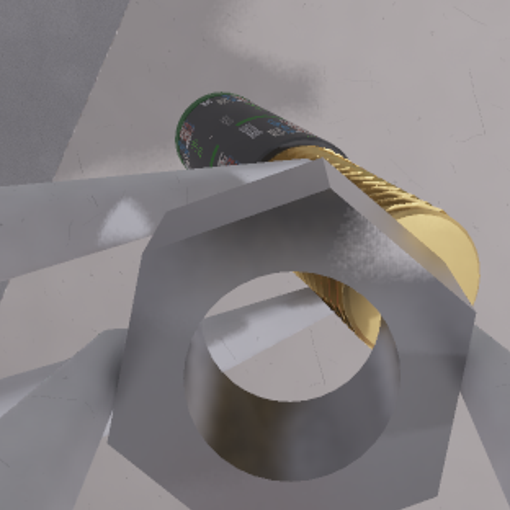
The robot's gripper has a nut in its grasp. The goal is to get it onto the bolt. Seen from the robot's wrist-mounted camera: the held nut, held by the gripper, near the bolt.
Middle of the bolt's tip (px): [415, 284]
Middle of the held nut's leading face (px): [291, 314]
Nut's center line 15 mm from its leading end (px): [292, 358]
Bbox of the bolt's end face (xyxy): [349, 214, 478, 353]
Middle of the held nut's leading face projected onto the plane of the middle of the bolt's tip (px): [278, 299]

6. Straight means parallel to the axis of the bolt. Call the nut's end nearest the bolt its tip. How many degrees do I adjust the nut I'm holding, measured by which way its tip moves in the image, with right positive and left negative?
-17.2°
